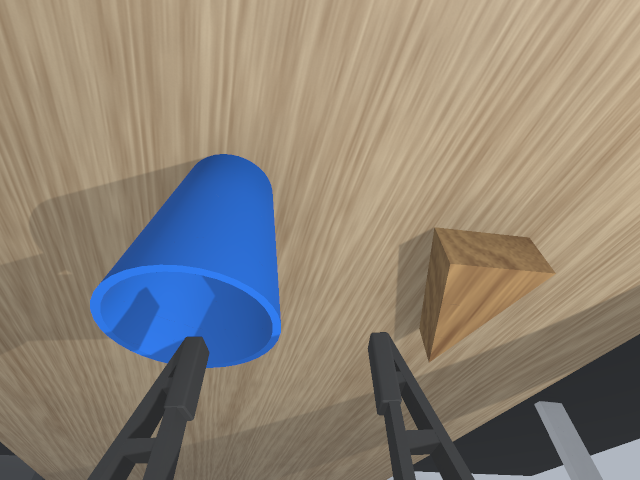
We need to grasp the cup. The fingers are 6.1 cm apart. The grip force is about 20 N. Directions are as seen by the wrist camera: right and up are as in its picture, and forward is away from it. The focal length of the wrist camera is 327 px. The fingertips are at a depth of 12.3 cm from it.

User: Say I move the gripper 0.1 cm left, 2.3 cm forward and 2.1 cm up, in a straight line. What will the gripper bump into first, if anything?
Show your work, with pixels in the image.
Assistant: Path of the gripper's tip: (288, 342) to (291, 278)
Height above the table: 10.9 cm to 7.7 cm
Nothing is in the way.
Answer: Nothing

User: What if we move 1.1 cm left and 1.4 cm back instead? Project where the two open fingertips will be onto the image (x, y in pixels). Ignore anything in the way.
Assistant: (159, 357) and (342, 353)

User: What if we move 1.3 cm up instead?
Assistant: (206, 310) and (368, 306)

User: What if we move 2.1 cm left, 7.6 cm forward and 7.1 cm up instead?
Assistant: (215, 187) and (315, 185)
